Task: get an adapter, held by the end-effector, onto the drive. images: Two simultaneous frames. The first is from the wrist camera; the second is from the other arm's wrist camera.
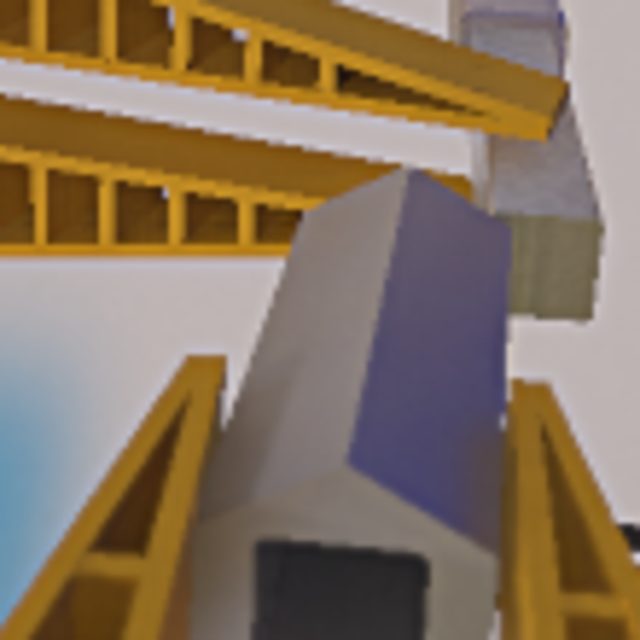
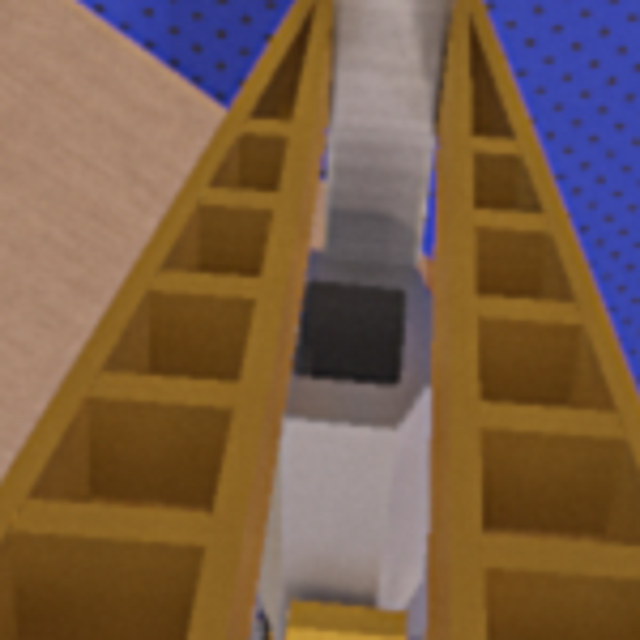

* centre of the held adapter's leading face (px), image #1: [404, 273]
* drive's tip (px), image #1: [542, 267]
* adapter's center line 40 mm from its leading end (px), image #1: [353, 543]
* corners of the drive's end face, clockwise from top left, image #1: [491, 211], [605, 220], [592, 322], [480, 314]
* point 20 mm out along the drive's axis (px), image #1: [561, 382]
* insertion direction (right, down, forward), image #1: [0.05, -0.33, 0.94]
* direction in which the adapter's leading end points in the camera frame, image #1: [0.11, -0.32, 0.94]
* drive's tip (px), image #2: [374, 219]
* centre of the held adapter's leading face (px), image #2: [351, 331]
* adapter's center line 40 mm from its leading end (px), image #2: [337, 540]
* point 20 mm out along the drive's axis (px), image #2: [365, 324]
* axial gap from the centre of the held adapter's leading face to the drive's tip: 0.7 mm
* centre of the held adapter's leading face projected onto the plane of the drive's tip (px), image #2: [352, 327]
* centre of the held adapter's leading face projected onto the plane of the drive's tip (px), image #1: [404, 270]
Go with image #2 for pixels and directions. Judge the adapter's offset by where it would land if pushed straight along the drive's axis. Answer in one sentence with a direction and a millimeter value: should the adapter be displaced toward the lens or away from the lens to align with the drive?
It should be displaced 11.5 mm away from the lens.
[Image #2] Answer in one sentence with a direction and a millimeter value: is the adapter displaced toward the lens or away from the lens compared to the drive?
It is displaced 11.5 mm toward the lens.
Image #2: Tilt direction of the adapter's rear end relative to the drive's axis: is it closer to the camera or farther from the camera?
closer
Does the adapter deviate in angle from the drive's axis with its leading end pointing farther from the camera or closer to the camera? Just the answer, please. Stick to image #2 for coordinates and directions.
farther
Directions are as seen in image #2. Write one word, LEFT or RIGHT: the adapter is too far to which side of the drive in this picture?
LEFT
